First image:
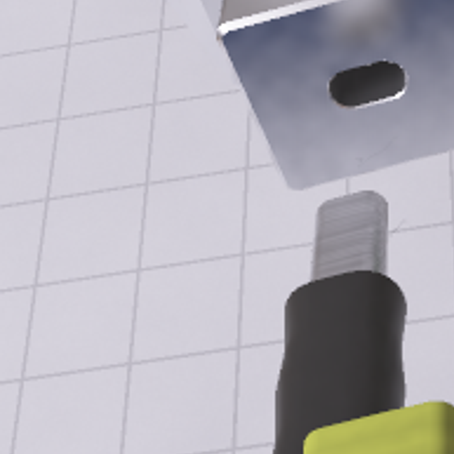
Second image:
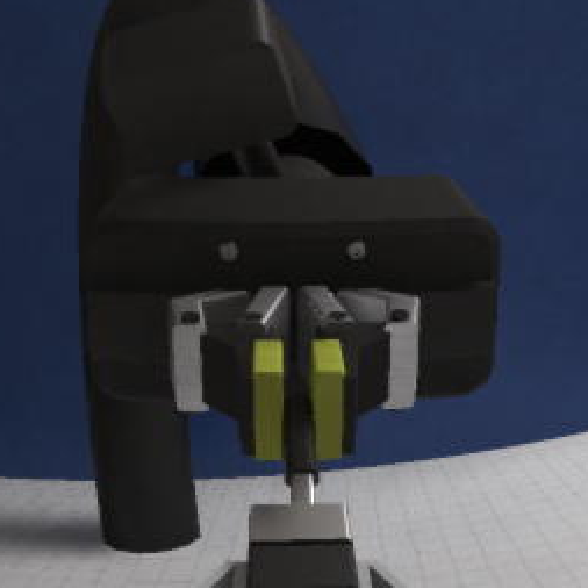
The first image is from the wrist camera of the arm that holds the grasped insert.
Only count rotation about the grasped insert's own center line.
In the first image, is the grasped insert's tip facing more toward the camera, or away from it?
Away

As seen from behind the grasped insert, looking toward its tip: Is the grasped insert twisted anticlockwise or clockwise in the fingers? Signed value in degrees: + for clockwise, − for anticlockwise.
0.0
